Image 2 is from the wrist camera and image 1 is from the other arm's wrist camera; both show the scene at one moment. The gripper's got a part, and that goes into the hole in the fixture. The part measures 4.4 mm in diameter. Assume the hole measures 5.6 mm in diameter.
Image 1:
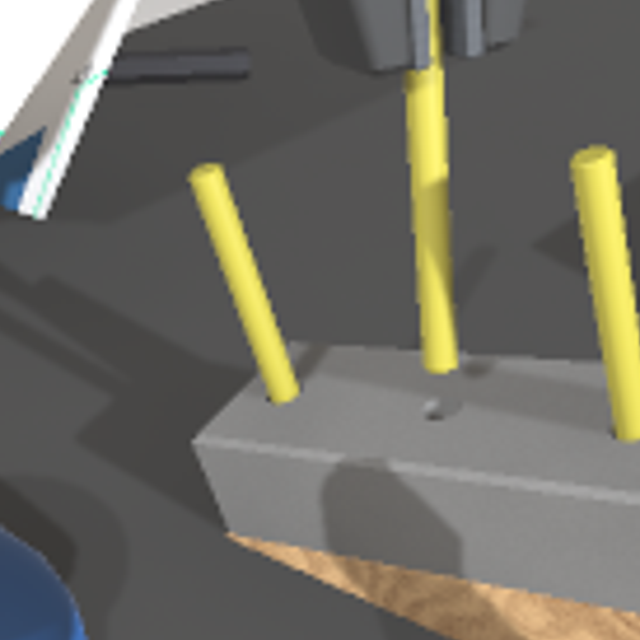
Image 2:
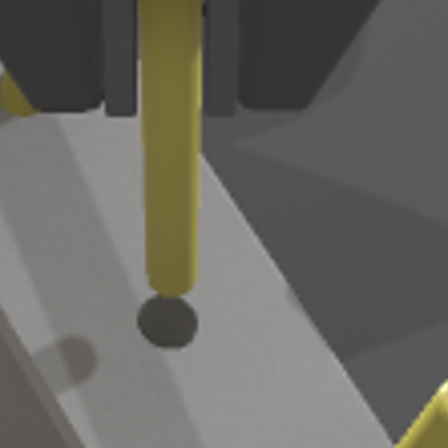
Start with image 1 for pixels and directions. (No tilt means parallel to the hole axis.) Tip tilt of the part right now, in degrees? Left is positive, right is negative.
+10°
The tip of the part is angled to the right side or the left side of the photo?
It is angled to the left side.
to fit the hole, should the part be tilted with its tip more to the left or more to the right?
right
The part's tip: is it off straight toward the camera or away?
Toward, by 6°.
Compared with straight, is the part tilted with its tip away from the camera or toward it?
It's tilted with its tip toward the camera.
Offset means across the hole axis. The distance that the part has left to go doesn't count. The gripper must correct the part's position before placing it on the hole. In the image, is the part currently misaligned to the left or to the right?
To the right
